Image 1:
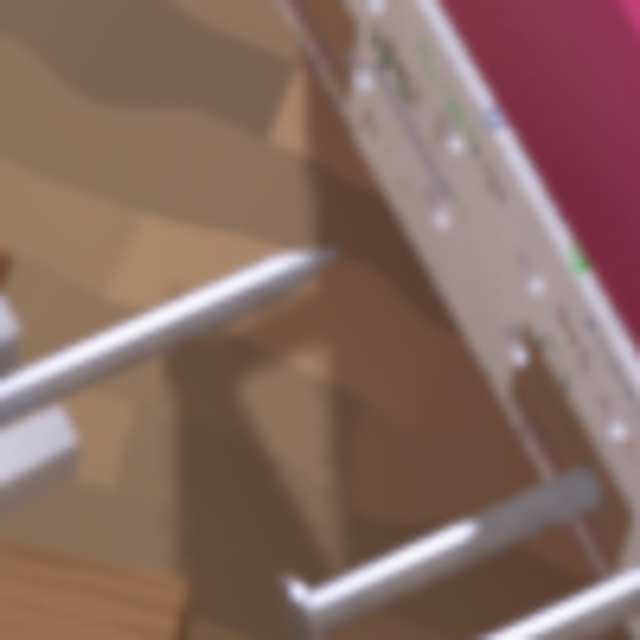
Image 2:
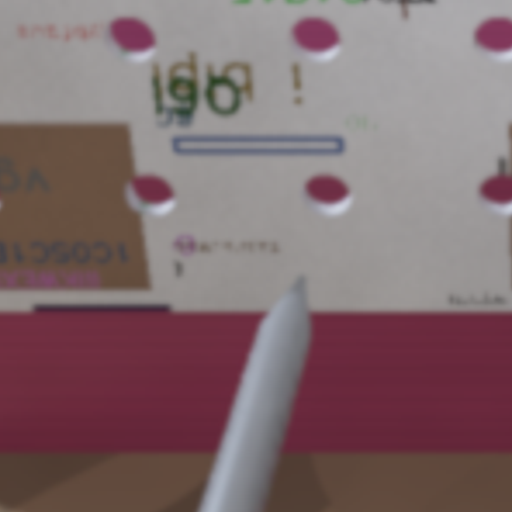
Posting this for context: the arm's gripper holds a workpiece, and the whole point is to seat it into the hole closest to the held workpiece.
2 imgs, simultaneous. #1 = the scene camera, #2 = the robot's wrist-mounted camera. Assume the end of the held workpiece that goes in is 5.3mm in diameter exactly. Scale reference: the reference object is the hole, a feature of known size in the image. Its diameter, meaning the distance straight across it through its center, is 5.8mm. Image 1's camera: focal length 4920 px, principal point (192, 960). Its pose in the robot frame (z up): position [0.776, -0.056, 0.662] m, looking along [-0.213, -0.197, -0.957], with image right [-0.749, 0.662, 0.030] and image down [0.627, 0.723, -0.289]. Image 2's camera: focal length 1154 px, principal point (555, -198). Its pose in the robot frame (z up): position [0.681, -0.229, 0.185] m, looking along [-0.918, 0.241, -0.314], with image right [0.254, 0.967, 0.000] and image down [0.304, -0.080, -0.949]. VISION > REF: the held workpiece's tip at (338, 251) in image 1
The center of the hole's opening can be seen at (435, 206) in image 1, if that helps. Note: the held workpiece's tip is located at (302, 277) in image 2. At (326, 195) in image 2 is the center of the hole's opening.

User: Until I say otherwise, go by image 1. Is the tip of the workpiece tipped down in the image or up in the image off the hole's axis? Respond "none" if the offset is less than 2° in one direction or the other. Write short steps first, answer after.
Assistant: Tip at (338, 251)
30 mm back along its center line: (123, 347)
If it were straight, that would be at (124, 347)
The difference has a component of 0.5 px up in the image
At about 8.09 px/mm, that's 0.5 / 8.09 = 0.1 mm
Its back end leans asin(0.1 / 30) = 0° that way
Answer: none
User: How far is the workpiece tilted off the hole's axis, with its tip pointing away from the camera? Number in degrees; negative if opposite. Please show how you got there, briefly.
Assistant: If it were straight, the workpiece would be seen about 76° from end-on
It's seen about 76° from end-on
Its back end leans 76 - 76 = 0°
Answer: 0
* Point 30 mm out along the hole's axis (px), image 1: (223, 302)
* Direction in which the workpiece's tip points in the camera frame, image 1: [0.89, -0.42, 0.15]
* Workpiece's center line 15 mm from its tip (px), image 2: (268, 388)
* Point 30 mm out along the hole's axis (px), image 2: (266, 397)
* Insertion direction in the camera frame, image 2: [0.00, -0.31, 0.95]
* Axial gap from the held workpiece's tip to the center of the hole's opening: 13.8 mm
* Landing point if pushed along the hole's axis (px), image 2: (326, 196)
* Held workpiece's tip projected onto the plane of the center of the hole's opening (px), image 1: (435, 207)
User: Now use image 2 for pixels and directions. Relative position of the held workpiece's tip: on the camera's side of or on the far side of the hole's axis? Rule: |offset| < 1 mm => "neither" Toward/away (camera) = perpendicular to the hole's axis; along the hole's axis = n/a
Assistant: neither
